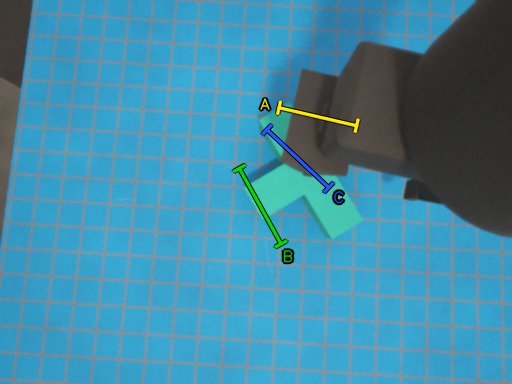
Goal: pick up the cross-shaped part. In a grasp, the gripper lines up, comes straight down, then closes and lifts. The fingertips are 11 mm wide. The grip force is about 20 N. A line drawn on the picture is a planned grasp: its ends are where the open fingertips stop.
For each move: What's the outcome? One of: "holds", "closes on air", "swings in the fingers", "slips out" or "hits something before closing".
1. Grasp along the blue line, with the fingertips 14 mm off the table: hits something before closing
